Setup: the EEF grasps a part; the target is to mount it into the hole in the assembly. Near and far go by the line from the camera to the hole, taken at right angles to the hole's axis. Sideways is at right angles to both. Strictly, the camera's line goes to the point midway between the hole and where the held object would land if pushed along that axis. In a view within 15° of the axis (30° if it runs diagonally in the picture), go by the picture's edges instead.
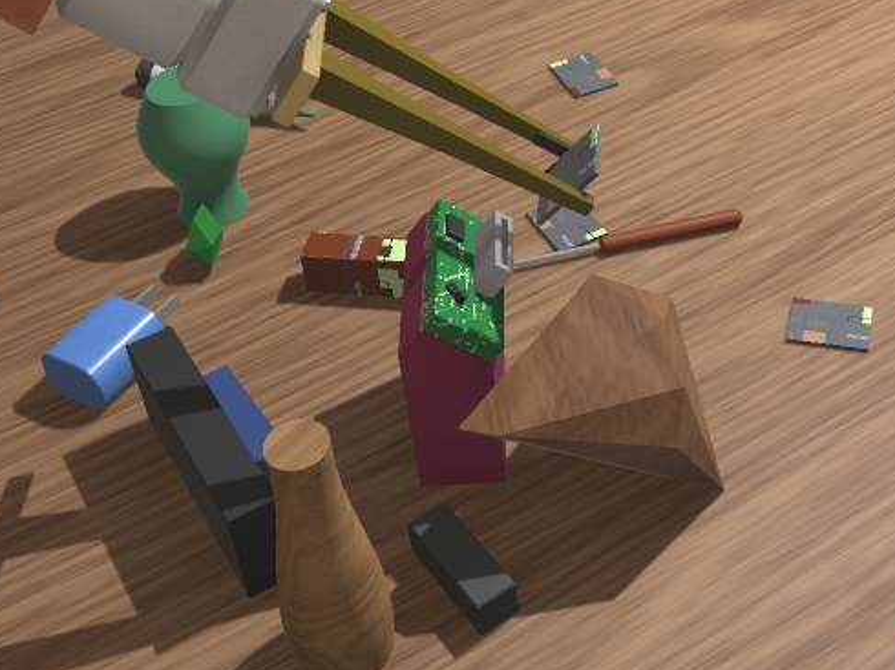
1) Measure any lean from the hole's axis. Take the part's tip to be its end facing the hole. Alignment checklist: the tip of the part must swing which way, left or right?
right
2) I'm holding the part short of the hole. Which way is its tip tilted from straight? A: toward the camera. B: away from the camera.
B
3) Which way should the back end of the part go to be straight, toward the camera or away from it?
Away from the camera, by 6°.
